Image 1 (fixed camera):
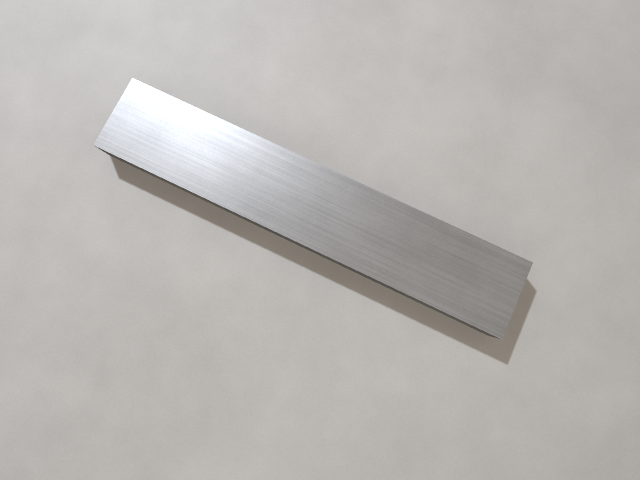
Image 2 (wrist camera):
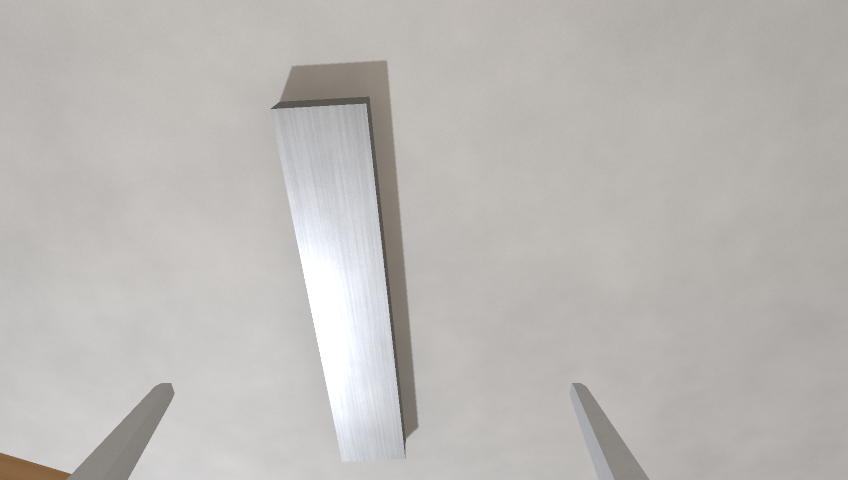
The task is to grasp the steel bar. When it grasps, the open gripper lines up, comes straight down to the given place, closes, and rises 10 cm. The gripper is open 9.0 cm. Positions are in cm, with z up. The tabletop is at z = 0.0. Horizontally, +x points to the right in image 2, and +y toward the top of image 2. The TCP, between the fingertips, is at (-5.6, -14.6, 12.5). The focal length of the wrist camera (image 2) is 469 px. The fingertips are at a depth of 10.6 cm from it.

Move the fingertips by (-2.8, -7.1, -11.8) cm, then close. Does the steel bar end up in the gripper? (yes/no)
yes

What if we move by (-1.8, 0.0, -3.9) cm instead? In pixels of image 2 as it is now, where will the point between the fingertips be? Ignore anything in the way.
(322, 292)

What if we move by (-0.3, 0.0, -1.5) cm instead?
(368, 344)

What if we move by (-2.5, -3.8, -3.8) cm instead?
(313, 388)
